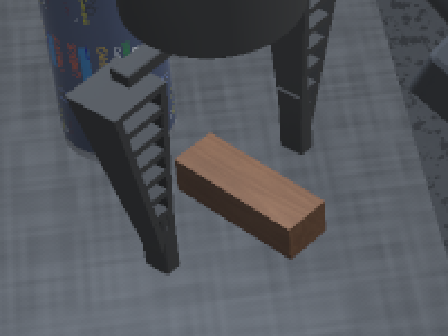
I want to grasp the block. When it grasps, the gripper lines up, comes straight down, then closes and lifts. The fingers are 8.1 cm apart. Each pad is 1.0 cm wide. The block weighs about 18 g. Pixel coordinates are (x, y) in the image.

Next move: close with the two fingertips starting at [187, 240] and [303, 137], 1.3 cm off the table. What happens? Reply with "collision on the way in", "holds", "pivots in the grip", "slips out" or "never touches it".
holds
